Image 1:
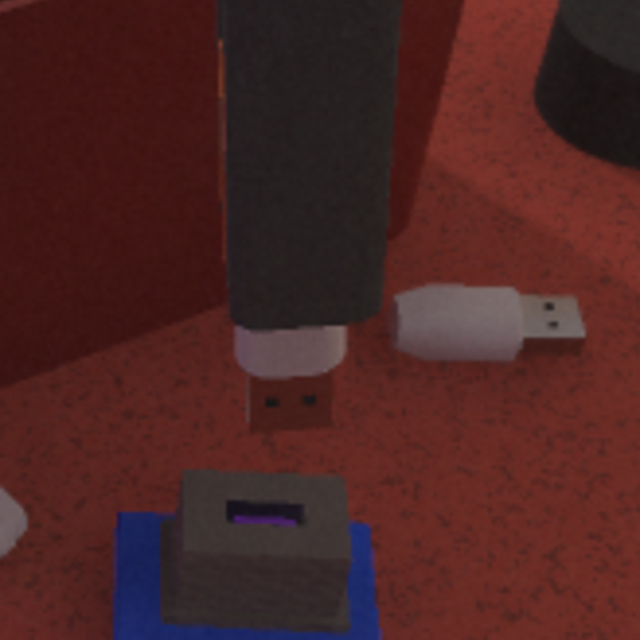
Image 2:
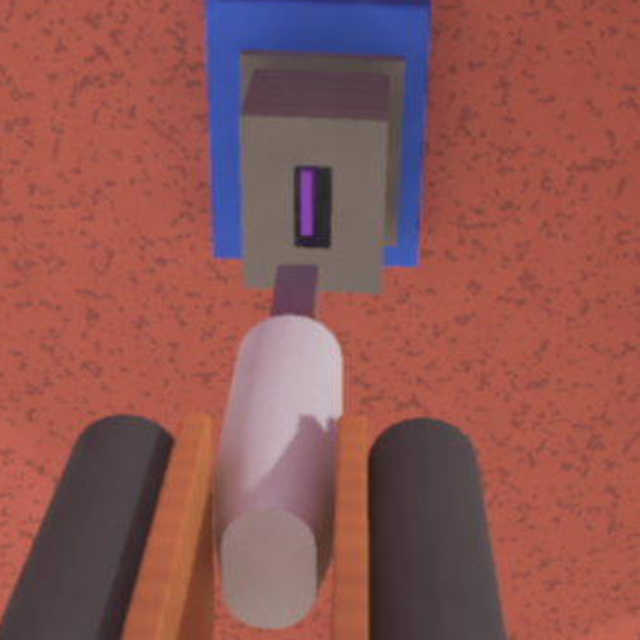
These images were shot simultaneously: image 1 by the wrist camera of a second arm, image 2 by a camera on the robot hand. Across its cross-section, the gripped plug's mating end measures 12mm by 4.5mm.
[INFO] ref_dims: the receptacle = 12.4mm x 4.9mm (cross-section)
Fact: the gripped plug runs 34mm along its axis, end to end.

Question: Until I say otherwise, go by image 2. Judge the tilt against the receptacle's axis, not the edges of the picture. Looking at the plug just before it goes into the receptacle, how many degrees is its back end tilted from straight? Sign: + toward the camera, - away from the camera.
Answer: +8°
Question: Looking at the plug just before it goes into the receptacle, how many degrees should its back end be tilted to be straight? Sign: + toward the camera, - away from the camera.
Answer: -8°
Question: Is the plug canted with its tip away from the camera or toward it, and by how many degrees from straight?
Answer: Tip away from the camera, 8°
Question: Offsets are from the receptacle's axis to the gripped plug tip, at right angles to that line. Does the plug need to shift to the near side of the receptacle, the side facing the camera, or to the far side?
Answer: near
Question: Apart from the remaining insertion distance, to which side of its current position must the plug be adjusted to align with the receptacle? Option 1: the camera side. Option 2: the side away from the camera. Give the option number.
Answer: 1
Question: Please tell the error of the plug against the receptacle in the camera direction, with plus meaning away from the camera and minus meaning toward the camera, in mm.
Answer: +1 mm
